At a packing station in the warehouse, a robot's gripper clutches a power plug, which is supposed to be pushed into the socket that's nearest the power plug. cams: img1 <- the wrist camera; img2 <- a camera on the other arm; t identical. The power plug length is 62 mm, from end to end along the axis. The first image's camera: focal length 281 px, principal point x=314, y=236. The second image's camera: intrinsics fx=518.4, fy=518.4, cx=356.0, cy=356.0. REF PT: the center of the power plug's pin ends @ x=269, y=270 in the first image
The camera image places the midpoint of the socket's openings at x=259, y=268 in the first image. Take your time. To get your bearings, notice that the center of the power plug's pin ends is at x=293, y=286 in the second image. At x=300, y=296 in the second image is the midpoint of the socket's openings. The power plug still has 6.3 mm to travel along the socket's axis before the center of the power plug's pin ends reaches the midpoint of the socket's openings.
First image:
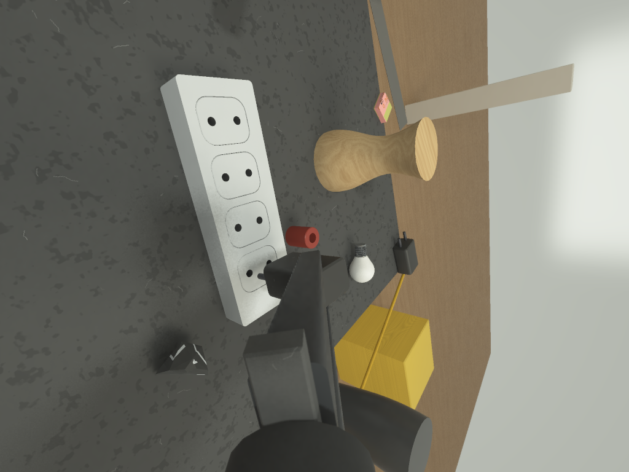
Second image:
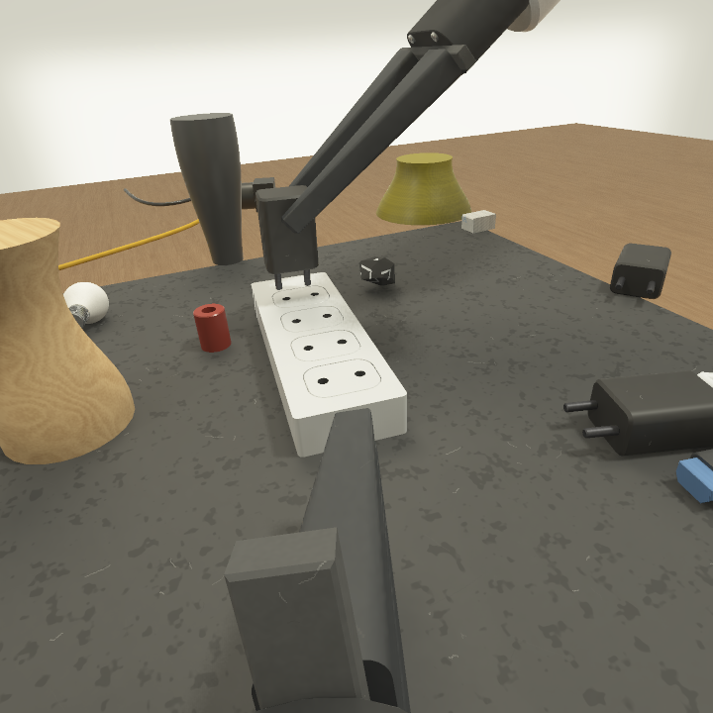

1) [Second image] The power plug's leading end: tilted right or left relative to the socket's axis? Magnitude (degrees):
1° left
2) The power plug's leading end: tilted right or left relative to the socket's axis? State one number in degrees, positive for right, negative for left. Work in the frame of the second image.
-1
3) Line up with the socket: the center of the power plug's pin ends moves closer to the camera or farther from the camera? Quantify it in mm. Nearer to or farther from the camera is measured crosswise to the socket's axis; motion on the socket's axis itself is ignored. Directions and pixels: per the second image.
2.2 mm closer
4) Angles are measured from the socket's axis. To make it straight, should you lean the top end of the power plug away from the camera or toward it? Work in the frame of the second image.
away
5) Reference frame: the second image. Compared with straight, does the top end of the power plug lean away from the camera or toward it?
toward
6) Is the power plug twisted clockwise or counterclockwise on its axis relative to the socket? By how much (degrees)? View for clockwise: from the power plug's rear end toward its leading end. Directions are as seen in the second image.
1° clockwise
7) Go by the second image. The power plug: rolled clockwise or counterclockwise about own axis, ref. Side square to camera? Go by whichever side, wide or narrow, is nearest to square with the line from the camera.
Counterclockwise
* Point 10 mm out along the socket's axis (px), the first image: x=268, y=270
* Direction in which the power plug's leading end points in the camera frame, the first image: [-0.73, -0.04, 0.68]
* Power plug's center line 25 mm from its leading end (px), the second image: x=289, y=250
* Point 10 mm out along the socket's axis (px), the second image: x=299, y=282
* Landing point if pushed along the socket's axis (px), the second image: x=294, y=295
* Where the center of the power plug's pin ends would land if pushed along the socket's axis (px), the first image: x=264, y=269
